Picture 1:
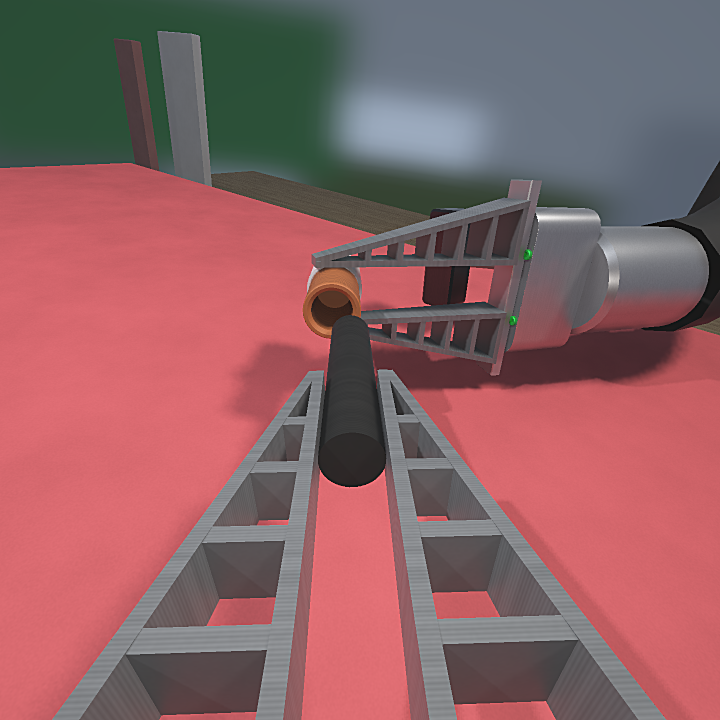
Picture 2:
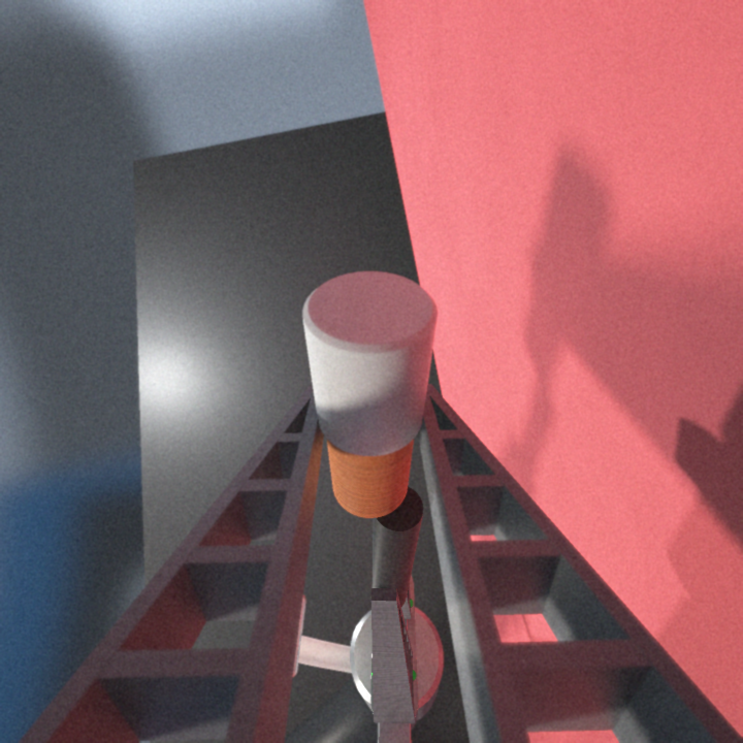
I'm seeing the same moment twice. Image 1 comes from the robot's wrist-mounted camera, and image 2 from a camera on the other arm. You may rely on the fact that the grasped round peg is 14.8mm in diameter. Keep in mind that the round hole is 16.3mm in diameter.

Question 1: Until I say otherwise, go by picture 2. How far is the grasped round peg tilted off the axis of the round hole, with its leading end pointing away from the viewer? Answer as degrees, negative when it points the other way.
0
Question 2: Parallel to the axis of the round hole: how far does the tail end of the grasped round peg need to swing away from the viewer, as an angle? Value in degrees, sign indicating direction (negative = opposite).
0
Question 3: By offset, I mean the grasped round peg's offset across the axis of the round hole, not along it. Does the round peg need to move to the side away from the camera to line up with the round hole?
Yes
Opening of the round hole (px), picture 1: (331, 312)
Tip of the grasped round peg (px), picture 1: (350, 333)
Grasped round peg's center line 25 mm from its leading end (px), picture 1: (350, 359)
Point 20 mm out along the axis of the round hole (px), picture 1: (329, 330)
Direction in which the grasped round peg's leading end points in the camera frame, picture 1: [-0.03, -0.42, 0.91]
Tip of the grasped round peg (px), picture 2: (398, 506)
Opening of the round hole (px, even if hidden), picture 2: (370, 482)
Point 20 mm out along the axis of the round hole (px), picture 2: (370, 513)
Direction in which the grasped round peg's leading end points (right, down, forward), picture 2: [0.00, -0.71, -0.70]
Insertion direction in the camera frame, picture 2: [0.00, -0.71, -0.70]
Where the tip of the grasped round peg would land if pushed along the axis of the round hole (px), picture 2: (398, 505)
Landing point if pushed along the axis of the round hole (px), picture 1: (350, 332)
